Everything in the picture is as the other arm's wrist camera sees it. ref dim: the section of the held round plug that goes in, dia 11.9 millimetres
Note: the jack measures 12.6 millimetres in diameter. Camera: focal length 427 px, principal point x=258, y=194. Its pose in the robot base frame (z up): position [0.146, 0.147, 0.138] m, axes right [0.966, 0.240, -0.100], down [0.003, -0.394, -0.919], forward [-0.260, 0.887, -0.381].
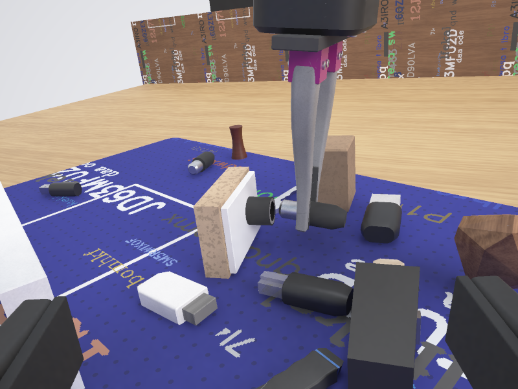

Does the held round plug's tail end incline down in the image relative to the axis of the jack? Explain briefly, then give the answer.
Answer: Tip at x=280, y=208
30 mm back along its center line: x=326, y=216
If it were straight, that would be at x=327, y=208
The difference has a component of 7.4 px down in the image
At about 1.61 px/mm, that's 7.4 / 1.61 = 4.6 mm
Its tail end leans asin(4.6 / 30) = 9° that way, so its tip points up in the image
Answer: Yes
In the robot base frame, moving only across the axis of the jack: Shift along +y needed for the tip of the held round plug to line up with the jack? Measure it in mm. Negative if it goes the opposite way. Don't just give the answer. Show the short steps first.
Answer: Move down in the image ≈ 1.9 mm, along [0.00, -0.43, -0.90]
Move farther from the camera ≈ -6.3 mm, along [0.00, 0.90, -0.43]
y: 1.9 × -0.43 + -6.3 × 0.9 = -6.5 mm
Answer: -6.5
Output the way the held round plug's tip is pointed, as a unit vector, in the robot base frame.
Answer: [-0.99, 0.10, 0.12]
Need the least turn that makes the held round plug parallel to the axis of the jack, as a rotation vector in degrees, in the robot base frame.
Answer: [0, -7, 6]
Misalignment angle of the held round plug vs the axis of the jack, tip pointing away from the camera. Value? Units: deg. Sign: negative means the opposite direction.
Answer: 2
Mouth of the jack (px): x=272, y=211
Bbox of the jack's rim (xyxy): [270, 201, 274, 221]
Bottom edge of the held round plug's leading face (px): x=279, y=214
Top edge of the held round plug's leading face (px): x=281, y=201
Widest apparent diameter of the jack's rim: 20 px
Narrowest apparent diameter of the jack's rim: 5 px
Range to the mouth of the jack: 27.0 cm
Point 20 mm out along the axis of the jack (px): x=303, y=211
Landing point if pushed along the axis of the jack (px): x=274, y=208
